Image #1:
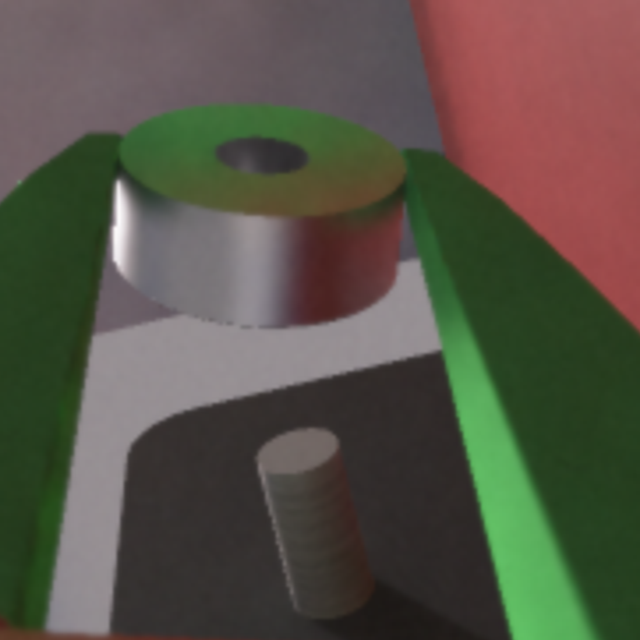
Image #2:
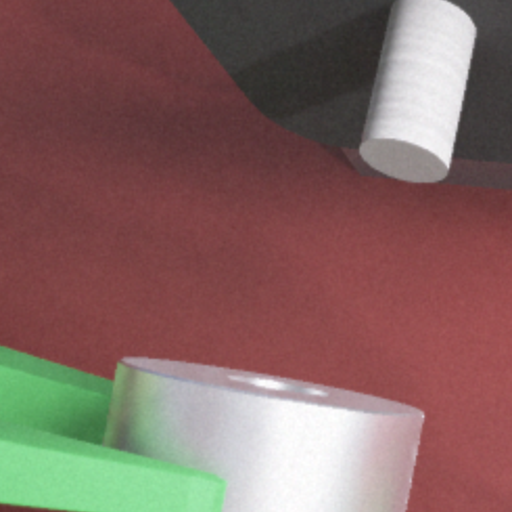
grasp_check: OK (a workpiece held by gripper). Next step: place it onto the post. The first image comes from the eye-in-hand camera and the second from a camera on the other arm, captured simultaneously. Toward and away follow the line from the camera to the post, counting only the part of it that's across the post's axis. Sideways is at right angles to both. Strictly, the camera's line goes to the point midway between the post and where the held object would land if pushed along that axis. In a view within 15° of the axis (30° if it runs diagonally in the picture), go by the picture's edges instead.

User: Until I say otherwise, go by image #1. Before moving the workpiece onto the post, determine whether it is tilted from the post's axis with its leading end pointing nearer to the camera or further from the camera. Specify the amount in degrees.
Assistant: 7° further

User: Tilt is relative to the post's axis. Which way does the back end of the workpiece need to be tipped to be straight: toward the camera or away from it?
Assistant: The back end needs to be tipped away from the camera.
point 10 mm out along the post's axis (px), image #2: (387, 237)

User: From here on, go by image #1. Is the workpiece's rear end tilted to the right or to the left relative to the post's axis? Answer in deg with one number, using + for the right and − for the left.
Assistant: 16

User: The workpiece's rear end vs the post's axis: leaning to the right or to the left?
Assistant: right
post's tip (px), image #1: (297, 450)
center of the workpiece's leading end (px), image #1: (255, 258)
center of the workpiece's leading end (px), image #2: (279, 385)

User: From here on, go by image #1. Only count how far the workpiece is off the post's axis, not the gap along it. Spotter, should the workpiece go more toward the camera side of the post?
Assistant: No
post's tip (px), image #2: (404, 161)
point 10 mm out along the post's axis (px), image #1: (278, 375)
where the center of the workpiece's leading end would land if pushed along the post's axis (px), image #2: (332, 159)
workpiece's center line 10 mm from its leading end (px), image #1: (260, 176)
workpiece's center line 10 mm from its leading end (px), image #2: (263, 471)
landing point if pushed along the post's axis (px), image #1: (313, 487)

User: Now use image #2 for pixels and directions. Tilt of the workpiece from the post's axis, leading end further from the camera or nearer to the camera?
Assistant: nearer

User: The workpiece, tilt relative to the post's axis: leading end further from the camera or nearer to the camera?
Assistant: nearer
